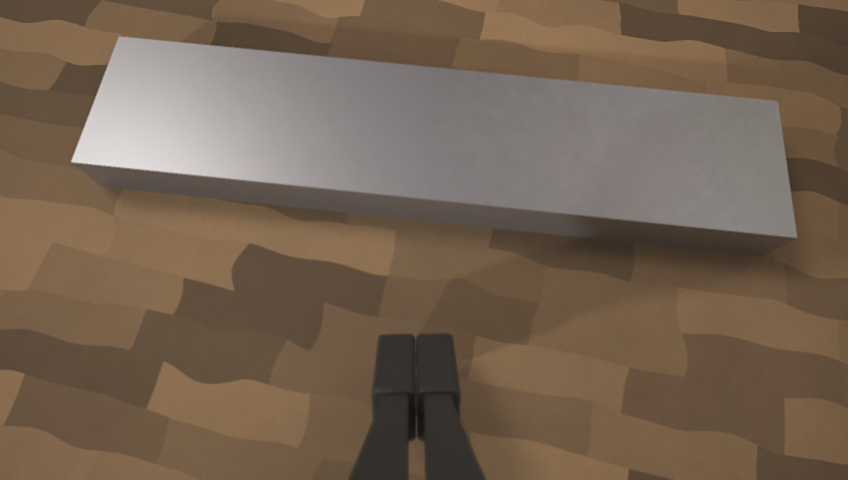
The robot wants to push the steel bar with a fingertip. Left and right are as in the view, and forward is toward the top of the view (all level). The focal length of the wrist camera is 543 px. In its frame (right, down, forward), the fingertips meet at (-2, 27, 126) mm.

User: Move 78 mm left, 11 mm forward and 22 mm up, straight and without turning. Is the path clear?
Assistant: Yes.
